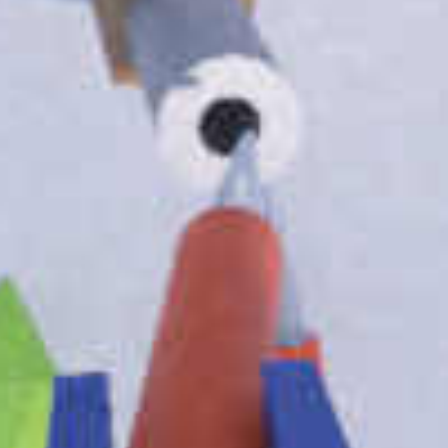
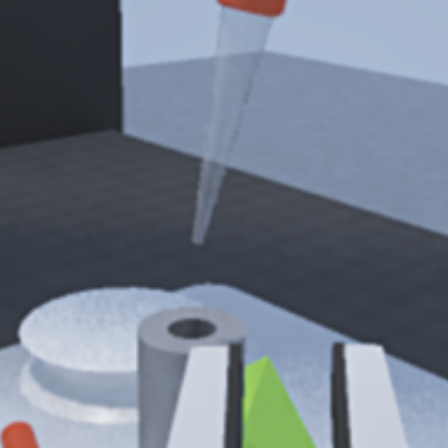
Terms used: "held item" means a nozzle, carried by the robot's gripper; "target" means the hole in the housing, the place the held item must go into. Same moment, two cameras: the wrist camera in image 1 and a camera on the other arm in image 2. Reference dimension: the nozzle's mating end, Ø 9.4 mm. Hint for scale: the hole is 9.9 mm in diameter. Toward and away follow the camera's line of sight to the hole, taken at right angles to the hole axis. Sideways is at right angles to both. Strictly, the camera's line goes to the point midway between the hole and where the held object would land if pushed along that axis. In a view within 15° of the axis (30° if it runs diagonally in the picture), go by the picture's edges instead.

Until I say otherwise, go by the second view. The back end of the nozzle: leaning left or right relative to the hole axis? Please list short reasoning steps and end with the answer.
Tip at (197, 242)
30 mm back along its center line: (231, 87)
If it were straight, that would be at (198, 84)
The difference has a component of 32.6 px right
At about 5.59 px/mm, that's 32.6 / 5.59 = 5.8 mm
Its back end leans asin(5.8 / 30) = 11° that way, so its tip points left
Answer: right
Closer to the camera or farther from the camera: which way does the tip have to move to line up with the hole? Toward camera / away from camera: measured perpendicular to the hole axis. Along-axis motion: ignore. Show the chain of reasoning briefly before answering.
The second view: tip at (197, 242), hole at (192, 328)
The first view: tip at (249, 137), hole at (230, 126)
Let g be the gap along the axis, d the offset away from the second view's camera, and s the offset to the right in the second view
s ≈ 0.9 mm
In the second view it looks 16.2 mm out along the axis: 0.9 g + 0.43 d = 16.2
In the first view it looks 2.4 mm out along the axis: 0.33 g + 0.79 d - 0.51 s = 2.4
Solving: g = 20.3 mm, d = -4.9 mm
Answer: farther
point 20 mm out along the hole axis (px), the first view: (249, 170)
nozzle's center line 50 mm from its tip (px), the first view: (226, 273)
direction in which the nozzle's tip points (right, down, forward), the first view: [0.06, -0.38, 0.92]
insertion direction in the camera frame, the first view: [-0.13, -0.38, 0.92]
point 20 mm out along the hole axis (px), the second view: (192, 234)
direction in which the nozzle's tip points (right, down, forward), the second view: [-0.23, 0.94, 0.26]
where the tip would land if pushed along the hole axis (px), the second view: (196, 339)
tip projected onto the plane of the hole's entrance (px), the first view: (229, 95)
